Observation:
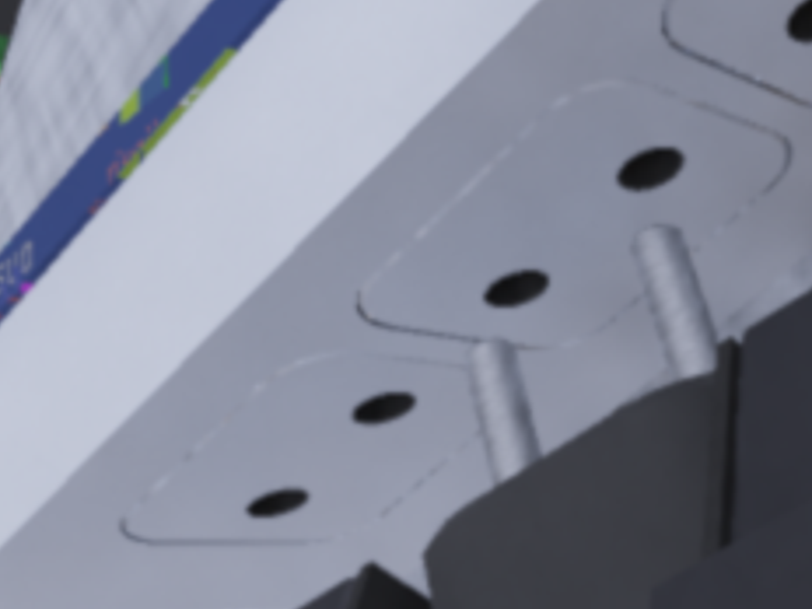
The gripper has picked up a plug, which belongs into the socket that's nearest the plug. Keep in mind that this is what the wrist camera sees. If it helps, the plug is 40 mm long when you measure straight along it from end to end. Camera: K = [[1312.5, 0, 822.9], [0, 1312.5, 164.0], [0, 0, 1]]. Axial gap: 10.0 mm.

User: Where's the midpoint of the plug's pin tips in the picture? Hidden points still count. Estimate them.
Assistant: [569, 293]
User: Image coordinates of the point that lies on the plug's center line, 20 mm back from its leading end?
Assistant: [632, 521]
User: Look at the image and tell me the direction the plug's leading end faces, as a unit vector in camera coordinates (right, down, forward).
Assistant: [-0.33, -0.81, 0.49]
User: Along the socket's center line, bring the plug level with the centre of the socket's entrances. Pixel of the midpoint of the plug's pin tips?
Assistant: [536, 198]
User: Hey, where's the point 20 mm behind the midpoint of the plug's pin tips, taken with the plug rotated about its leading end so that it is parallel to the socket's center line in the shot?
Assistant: [644, 513]
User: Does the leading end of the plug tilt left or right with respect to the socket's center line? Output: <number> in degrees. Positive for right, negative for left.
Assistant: 3
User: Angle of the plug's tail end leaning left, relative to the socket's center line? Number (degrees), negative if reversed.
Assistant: 3
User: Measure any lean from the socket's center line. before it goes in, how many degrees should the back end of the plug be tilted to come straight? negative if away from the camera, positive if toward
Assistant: +2°
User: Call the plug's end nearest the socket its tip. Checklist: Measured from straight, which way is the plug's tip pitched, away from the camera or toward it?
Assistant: The tip is pitched 2° toward the camera.
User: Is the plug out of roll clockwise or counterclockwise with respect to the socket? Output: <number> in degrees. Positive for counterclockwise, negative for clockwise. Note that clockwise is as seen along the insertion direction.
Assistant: -5
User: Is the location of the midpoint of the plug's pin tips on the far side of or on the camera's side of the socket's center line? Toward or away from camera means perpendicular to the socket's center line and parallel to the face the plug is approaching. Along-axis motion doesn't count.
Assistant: camera's side
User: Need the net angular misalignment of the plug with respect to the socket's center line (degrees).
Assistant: 4°
